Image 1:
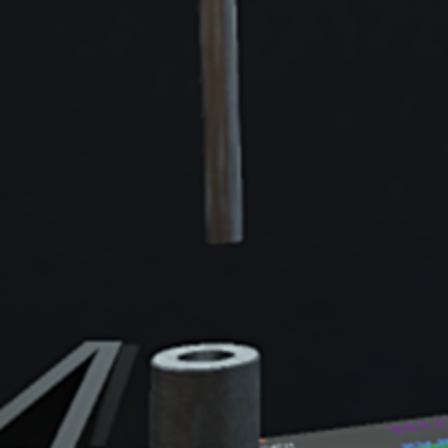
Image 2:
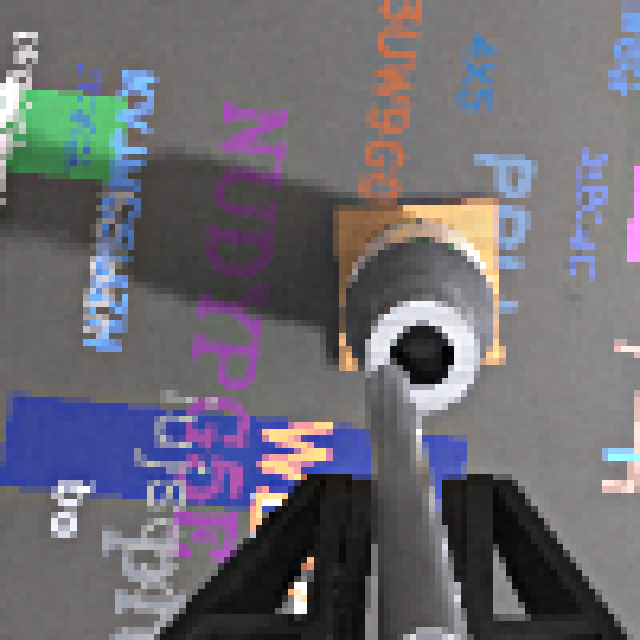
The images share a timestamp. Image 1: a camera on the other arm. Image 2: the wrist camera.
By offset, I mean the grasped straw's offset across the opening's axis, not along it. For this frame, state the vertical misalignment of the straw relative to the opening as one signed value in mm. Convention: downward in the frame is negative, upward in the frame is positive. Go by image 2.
-1.1 mm
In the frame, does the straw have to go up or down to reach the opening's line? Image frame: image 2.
It has to go up in the frame.
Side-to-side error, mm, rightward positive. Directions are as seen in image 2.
-4.3 mm
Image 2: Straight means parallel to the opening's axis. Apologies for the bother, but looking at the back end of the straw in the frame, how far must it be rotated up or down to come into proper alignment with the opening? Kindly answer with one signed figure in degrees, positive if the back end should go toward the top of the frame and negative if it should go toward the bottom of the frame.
-2°
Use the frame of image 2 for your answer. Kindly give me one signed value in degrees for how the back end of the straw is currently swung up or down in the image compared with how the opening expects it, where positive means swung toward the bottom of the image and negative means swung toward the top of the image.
-2°
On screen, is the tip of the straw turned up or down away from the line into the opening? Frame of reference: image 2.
down
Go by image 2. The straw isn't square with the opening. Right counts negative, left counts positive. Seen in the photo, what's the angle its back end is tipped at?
-2°
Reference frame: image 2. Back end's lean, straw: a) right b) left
a
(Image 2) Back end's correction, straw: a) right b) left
b
